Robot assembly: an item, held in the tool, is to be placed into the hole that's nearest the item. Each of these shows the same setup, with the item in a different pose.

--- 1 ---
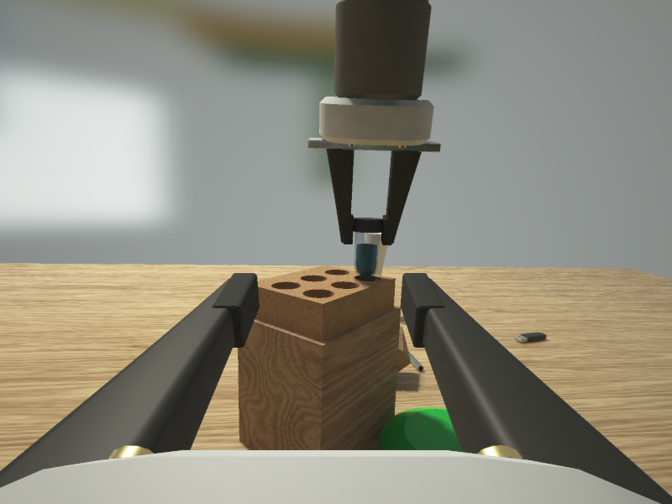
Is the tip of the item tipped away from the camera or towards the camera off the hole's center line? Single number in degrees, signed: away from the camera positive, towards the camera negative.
0

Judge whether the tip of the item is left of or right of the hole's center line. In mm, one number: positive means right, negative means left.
-1.5

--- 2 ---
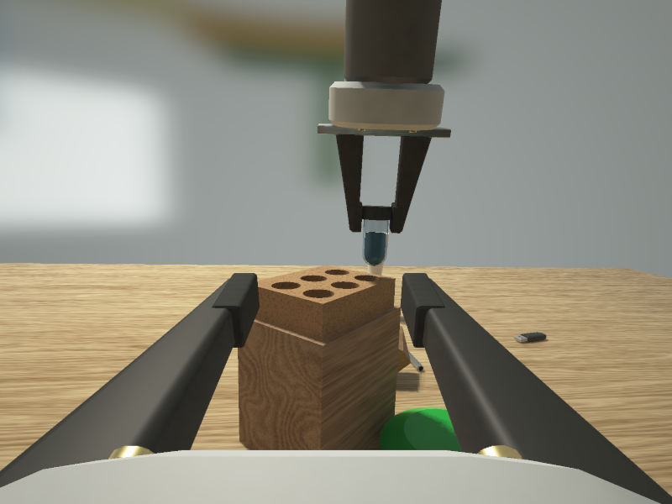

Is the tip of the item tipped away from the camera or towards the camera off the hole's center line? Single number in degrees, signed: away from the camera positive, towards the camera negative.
0

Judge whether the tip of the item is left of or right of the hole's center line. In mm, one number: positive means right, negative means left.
4.9
